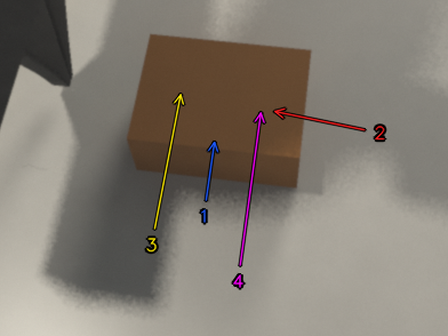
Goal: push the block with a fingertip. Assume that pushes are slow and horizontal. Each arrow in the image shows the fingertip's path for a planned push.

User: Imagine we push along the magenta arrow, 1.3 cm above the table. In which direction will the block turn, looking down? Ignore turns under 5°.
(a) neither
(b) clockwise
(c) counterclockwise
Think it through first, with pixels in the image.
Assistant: The push goes from [240, 265] to [260, 113].
In the image, it goes mostly up.
The center of mass is at [223, 110].
The push's line passes right of the center of mass.
Pushing up, right of the center of mass, turns it counterclockwise.
Answer: c
